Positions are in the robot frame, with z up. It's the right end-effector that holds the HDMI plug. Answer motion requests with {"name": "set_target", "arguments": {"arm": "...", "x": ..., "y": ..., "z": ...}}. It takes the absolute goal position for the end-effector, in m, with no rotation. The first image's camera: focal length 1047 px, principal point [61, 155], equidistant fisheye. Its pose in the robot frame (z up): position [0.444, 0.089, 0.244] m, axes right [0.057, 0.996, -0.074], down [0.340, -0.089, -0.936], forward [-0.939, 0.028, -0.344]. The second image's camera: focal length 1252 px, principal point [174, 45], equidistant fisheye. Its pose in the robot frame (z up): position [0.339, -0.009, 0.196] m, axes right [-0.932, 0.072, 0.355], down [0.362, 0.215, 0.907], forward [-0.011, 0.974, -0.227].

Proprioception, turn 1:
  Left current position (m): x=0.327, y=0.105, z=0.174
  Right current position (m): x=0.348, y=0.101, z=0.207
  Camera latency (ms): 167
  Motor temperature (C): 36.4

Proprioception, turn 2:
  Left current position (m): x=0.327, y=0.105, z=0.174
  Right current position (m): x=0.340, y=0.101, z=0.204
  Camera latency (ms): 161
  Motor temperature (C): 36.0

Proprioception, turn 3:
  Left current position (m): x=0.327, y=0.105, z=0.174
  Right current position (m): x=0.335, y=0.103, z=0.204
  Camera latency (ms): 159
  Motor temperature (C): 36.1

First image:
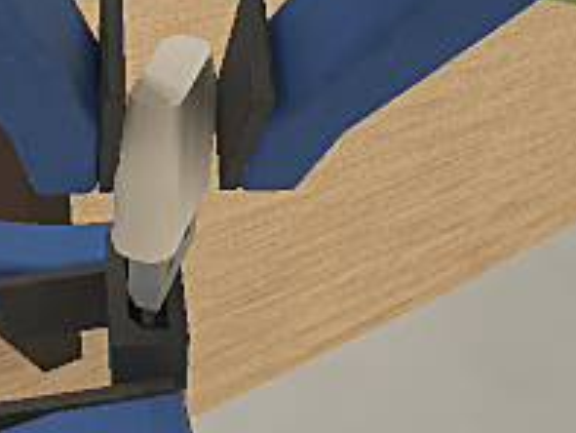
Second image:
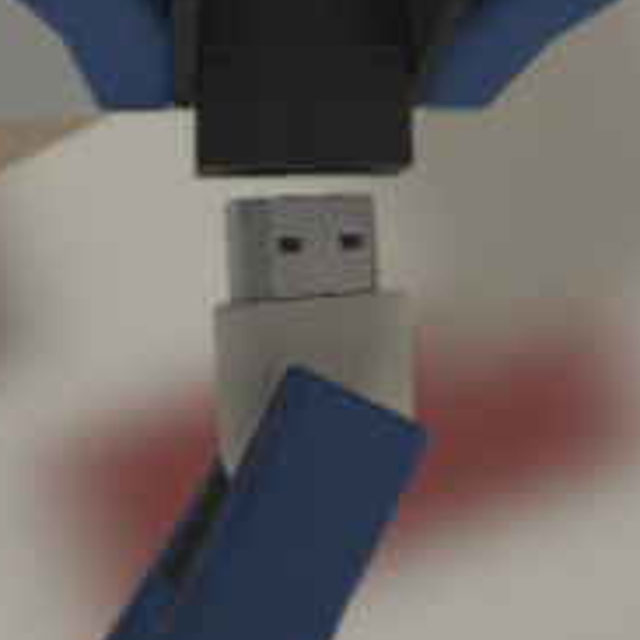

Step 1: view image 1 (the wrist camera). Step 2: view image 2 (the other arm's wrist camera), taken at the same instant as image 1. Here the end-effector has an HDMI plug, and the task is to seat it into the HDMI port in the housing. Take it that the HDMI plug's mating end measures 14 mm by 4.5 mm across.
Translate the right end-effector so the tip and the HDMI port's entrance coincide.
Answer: {"name": "set_target", "arguments": {"arm": "right", "x": 0.335, "y": 0.101, "z": 0.202}}

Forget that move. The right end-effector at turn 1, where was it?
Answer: x=0.348, y=0.101, z=0.207
